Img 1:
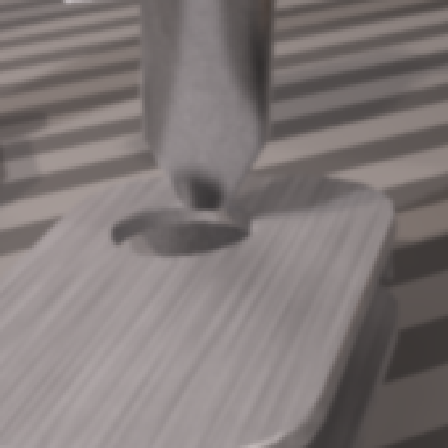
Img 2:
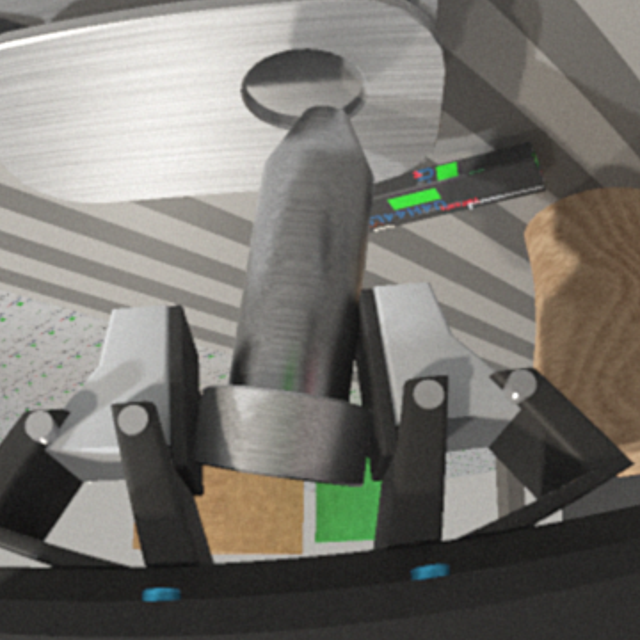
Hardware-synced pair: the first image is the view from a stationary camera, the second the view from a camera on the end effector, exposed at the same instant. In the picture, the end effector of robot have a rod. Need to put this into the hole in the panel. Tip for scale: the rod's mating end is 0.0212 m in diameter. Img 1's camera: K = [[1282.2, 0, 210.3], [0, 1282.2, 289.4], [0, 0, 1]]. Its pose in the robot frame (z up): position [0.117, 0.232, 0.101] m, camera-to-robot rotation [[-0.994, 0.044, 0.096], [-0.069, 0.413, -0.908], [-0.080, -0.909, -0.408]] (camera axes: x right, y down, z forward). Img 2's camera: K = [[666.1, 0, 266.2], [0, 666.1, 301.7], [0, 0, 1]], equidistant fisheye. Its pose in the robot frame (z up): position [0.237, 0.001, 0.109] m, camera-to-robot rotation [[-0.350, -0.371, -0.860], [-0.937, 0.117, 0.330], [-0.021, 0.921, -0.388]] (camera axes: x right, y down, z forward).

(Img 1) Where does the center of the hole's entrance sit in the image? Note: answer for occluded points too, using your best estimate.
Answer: [183, 227]
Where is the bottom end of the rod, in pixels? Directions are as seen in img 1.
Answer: [205, 197]
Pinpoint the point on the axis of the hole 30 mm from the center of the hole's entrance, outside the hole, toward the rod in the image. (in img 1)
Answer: [167, 53]
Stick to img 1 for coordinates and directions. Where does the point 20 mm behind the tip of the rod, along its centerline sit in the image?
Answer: [206, 90]
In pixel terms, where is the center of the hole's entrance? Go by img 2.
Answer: [304, 92]
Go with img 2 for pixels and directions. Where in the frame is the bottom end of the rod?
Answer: [326, 117]
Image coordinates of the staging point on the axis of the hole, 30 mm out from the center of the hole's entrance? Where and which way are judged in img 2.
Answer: [305, 225]
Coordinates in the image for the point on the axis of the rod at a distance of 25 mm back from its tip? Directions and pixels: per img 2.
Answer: [310, 236]
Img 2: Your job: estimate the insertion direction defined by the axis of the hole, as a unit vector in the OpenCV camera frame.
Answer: [0.02, -0.92, 0.39]
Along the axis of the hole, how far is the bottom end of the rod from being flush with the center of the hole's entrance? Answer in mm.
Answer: 4.1 mm
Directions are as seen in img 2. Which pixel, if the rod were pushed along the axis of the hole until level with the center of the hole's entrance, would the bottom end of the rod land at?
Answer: [325, 101]
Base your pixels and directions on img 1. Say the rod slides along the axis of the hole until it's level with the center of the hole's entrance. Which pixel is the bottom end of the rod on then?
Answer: [207, 219]
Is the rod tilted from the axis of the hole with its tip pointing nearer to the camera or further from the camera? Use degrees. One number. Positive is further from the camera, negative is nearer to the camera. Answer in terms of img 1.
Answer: 10
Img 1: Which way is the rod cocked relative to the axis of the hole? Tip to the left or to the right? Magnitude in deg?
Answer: 5 degrees left
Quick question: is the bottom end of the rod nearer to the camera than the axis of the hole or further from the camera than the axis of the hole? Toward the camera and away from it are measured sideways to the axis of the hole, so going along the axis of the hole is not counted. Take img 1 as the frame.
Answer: Further
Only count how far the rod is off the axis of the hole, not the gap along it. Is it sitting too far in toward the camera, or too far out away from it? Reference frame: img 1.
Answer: Too far out away from it
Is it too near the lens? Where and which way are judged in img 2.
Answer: No
